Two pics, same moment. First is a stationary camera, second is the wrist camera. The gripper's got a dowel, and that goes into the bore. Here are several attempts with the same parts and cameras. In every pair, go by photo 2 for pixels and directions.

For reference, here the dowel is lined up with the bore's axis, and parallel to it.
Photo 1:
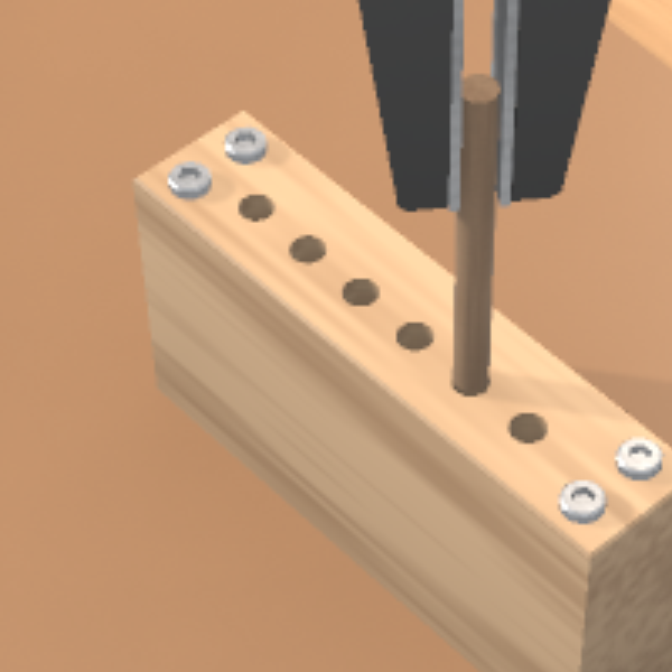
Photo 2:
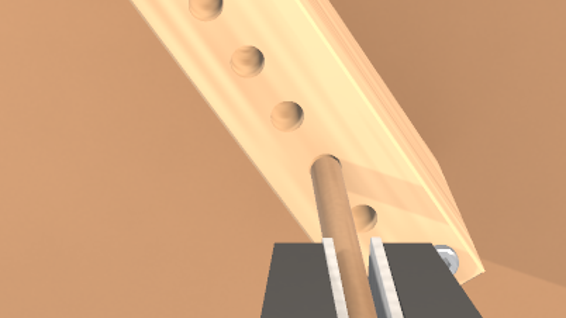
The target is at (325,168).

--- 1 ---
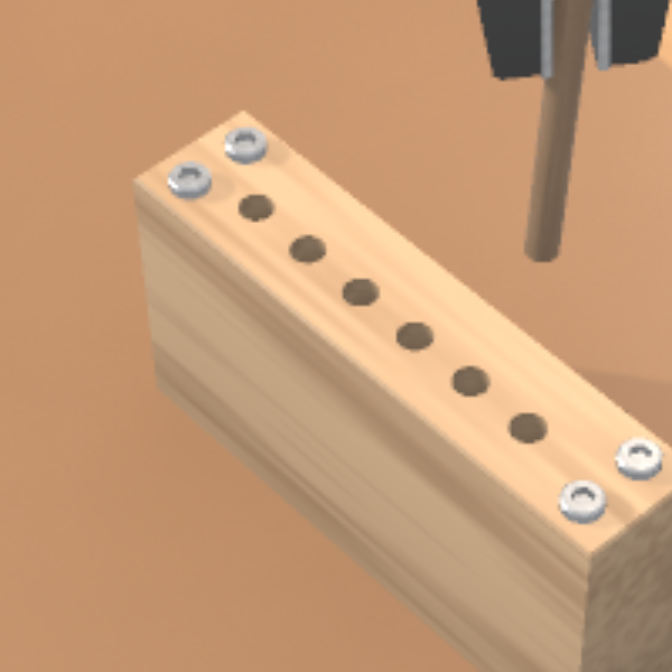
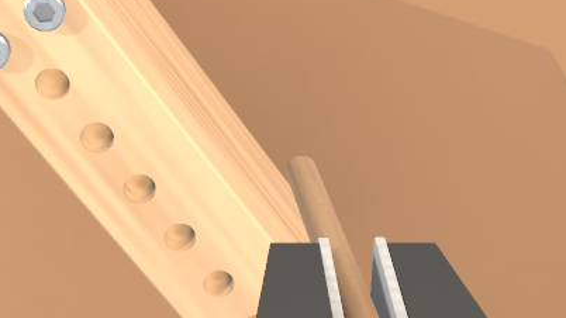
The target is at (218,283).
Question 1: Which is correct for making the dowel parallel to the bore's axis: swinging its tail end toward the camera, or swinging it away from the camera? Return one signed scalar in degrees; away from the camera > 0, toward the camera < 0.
-0.7
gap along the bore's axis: 1.1 mm
